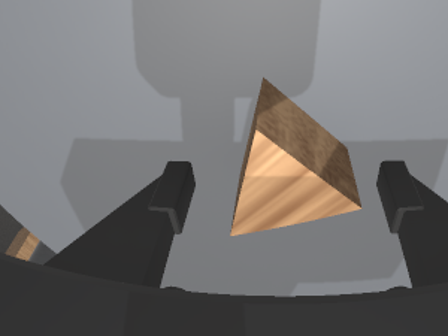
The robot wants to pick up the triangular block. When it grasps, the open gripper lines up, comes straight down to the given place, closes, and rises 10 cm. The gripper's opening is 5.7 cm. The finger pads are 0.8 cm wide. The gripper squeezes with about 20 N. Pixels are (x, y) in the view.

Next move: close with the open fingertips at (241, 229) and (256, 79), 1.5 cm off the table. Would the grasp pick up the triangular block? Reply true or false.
true
